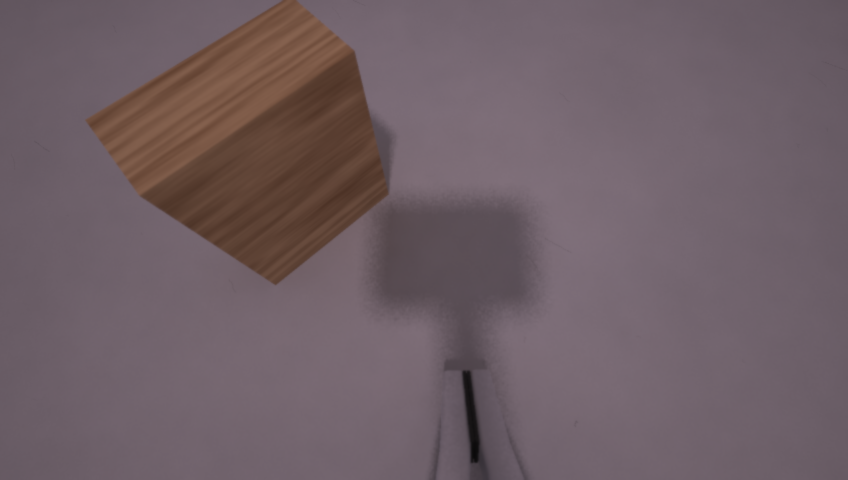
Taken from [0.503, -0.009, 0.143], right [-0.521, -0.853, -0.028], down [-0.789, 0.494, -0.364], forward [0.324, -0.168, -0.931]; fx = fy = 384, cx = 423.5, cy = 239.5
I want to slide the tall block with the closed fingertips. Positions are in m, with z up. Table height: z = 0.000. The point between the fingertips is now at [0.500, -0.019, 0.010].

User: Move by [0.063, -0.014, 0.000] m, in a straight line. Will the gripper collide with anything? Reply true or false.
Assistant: false
